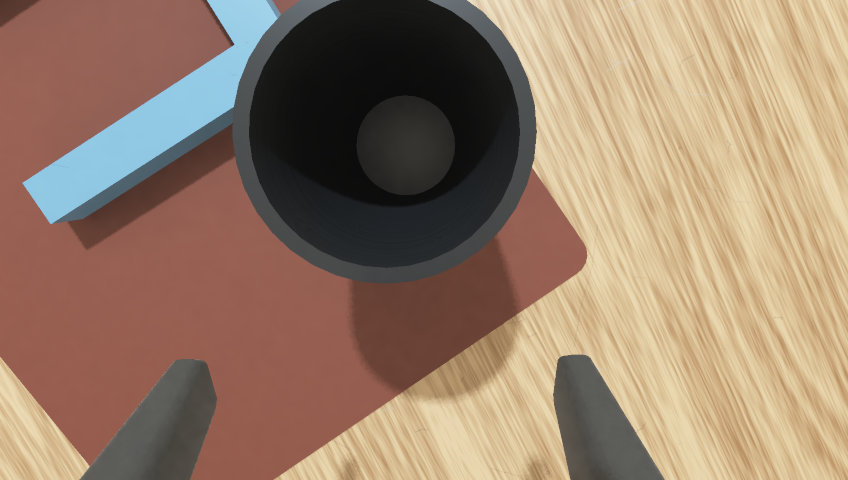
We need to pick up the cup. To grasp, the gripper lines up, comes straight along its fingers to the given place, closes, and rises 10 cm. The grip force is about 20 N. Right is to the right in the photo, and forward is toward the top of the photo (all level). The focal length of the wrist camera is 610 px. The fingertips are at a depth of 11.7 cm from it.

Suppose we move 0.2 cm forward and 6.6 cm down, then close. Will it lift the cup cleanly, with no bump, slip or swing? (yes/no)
no

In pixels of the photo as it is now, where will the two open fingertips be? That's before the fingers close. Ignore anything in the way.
[290, 295] and [510, 292]
